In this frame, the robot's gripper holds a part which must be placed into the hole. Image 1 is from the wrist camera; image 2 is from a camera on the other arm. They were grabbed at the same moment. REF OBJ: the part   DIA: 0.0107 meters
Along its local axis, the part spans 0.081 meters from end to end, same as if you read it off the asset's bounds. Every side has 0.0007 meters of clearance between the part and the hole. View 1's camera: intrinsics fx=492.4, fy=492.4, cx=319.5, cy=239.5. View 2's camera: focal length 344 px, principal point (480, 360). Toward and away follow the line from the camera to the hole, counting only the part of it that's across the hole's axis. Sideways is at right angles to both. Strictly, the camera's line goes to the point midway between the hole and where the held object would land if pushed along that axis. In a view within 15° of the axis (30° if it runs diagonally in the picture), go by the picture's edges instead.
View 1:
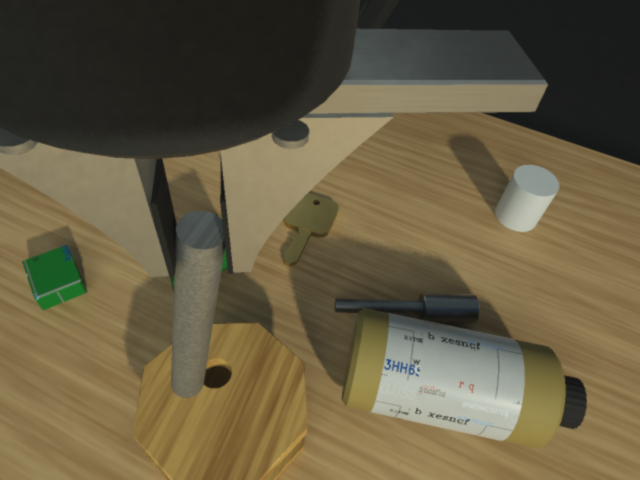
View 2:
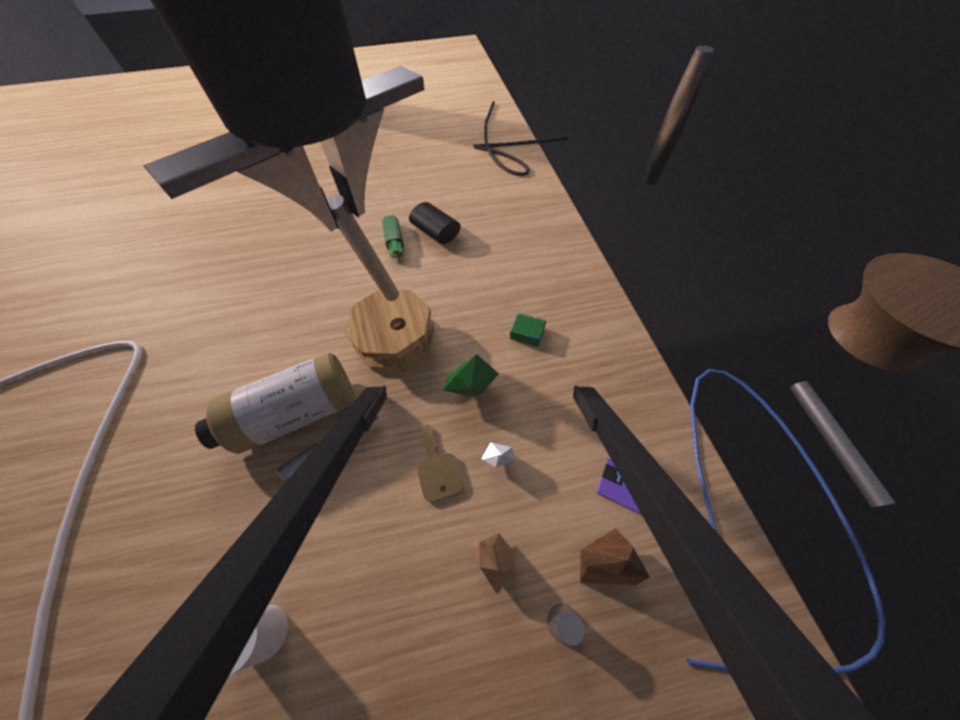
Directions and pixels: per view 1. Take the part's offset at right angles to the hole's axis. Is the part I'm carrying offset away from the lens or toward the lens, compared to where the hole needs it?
It's offset toward the lens.
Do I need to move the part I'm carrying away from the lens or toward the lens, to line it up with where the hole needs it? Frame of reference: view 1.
I need to move it away from the lens.
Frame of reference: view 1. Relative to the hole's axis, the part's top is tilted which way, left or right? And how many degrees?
9° right
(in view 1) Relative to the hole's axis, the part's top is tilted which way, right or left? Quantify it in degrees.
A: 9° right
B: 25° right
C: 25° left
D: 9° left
A
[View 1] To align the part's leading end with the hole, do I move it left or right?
right
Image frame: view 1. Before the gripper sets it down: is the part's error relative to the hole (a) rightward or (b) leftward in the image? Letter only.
b
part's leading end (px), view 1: (187, 382)
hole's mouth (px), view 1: (215, 373)
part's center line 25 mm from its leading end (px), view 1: (190, 348)
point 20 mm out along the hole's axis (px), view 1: (210, 349)
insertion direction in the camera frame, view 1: [-0.08, 0.63, 0.78]
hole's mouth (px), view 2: (397, 323)
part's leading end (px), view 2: (392, 295)
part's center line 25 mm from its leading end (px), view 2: (378, 272)
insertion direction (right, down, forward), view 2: [0.02, 0.52, 0.85]
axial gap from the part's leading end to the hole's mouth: 17 mm
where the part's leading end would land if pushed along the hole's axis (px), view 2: (397, 310)
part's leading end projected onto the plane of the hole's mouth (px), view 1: (193, 401)
